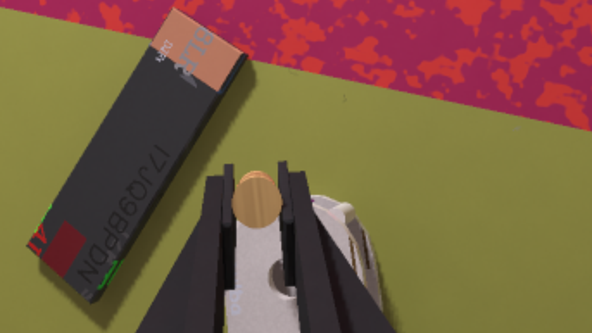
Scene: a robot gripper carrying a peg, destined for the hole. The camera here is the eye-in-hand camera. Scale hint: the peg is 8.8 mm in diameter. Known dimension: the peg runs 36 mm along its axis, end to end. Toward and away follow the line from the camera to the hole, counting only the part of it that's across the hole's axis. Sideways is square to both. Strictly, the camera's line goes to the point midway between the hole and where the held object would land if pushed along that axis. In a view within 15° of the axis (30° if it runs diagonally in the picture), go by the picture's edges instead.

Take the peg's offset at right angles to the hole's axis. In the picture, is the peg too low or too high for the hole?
It's too high in the picture.
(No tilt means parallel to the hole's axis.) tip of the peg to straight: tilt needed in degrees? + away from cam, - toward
-18°
